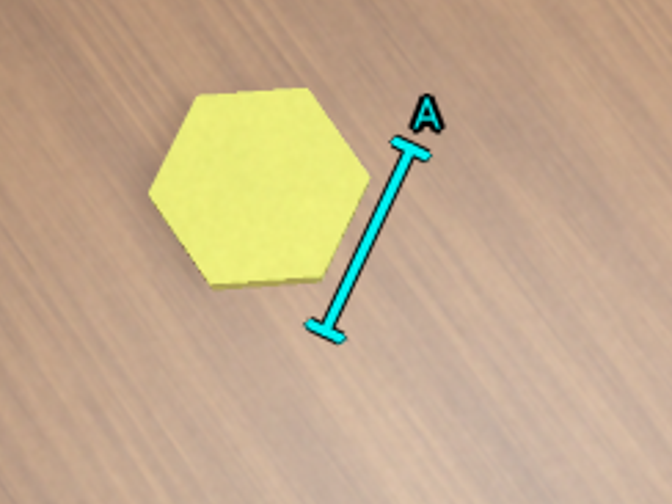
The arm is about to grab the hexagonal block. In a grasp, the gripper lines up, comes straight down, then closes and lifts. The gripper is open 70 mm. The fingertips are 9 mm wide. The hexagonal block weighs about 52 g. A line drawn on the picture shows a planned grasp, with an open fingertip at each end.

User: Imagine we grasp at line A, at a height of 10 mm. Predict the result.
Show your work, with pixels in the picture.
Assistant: Open fingertips: (325, 331) and (410, 148)
Way in: clear.
Between the pads: nothing. They close 4 mm to the side of it.
Answer: The fingers miss it, and close on air.
